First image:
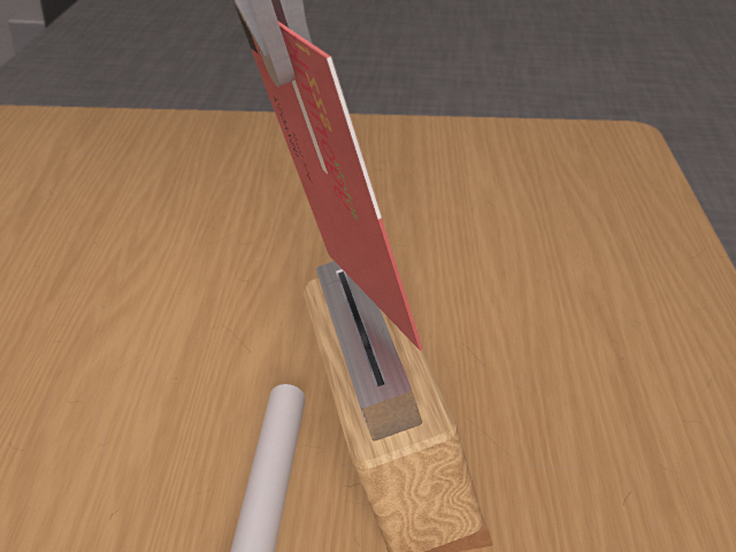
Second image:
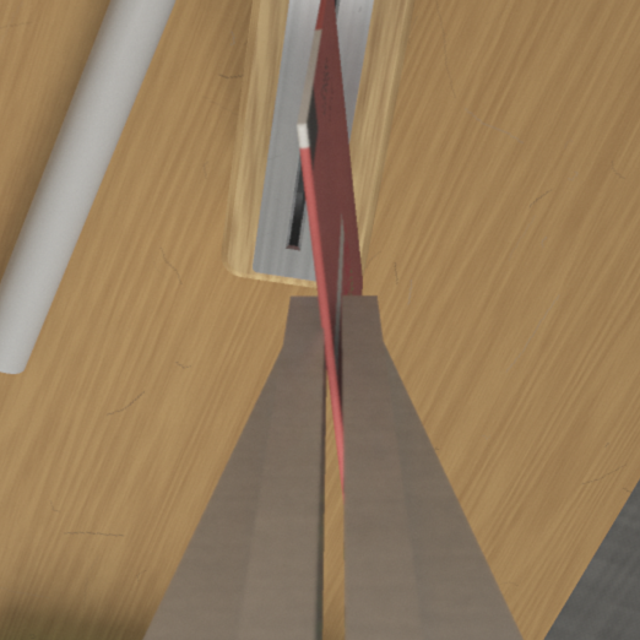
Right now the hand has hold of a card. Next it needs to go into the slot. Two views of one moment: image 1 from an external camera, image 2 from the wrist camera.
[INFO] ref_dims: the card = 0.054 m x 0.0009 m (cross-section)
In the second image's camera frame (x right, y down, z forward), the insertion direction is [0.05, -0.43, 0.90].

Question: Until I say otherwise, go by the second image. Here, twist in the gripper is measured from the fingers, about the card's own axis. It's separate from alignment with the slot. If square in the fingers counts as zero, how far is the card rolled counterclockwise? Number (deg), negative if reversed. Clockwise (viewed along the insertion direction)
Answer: 5.4
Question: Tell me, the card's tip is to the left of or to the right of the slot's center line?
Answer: Right
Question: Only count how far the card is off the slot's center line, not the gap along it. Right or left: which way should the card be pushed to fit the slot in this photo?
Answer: It should be pushed to the left.
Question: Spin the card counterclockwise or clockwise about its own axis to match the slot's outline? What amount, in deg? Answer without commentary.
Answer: Clockwise, 15.2 degrees
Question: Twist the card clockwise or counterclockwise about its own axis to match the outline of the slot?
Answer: Clockwise
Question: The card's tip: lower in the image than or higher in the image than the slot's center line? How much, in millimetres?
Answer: Lower, 3.3 mm
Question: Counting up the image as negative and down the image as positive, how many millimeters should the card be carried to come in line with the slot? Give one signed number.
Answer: -3.3 mm
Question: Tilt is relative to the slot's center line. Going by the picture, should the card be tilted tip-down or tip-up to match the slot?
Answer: tip-down
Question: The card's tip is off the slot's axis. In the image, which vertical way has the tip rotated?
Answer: Up
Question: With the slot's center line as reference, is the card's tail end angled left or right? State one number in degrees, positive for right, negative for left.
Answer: -1.2
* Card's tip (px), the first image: (372, 298)
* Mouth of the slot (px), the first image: (358, 322)
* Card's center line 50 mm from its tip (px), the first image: (321, 153)
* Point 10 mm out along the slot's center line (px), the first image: (349, 296)
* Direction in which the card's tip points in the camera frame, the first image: [0.25, 0.73, 0.63]
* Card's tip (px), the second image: (345, 133)
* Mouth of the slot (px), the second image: (315, 102)
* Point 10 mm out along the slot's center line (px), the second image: (314, 115)
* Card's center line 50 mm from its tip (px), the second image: (339, 244)
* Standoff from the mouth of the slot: 8.6 mm
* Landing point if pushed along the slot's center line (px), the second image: (345, 121)
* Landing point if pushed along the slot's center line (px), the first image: (379, 321)
